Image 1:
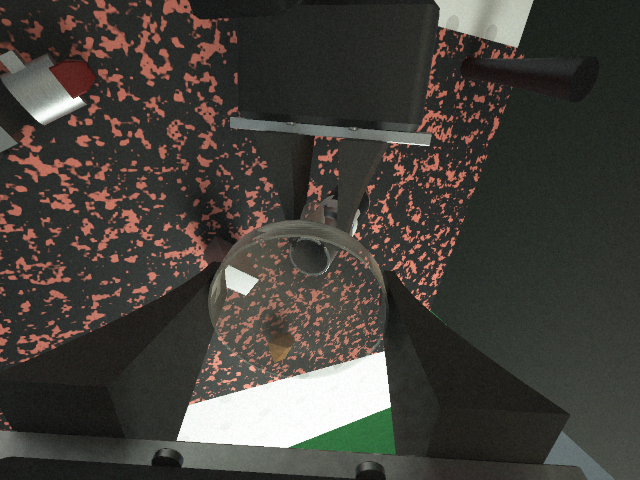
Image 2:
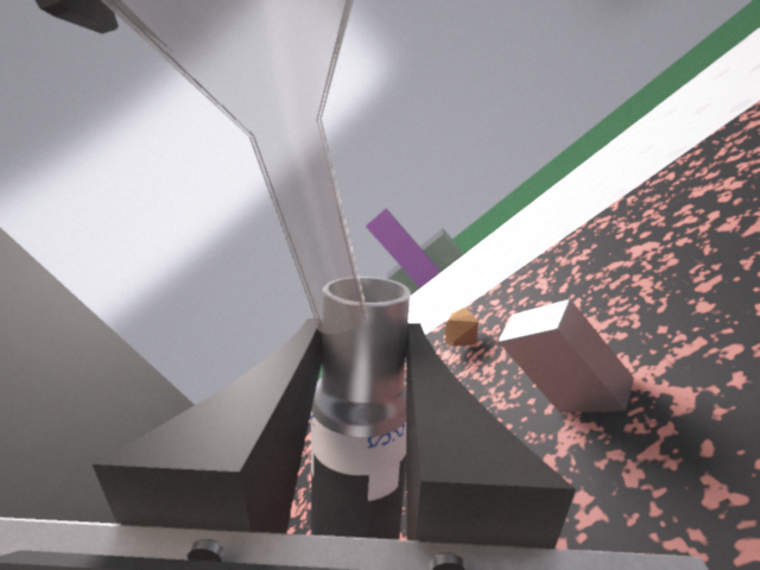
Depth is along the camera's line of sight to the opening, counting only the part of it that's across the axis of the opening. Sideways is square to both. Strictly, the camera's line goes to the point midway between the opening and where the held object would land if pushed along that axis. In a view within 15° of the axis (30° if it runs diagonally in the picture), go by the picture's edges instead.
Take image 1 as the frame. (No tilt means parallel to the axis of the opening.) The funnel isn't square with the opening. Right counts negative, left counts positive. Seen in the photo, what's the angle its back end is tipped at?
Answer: -13.2°
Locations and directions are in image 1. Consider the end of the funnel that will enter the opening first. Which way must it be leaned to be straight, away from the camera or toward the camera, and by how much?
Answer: Toward the camera, 10.6°
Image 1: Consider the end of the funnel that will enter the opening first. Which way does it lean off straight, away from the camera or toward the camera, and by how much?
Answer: Away from the camera, 10.6°
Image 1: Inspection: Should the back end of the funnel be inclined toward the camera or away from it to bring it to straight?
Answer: The back end should be inclined 10.6° away from the camera.
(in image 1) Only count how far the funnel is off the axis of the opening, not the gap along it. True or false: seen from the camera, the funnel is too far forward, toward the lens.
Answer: True
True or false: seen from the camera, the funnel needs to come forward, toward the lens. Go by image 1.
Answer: False
